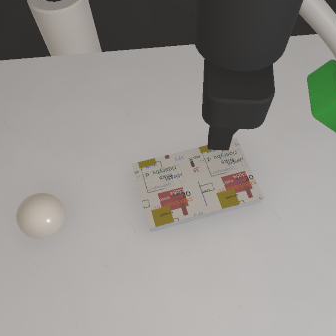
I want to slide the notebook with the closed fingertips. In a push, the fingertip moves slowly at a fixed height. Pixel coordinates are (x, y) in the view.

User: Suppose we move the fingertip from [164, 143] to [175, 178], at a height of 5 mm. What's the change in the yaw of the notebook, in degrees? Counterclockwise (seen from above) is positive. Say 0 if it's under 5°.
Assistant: 17
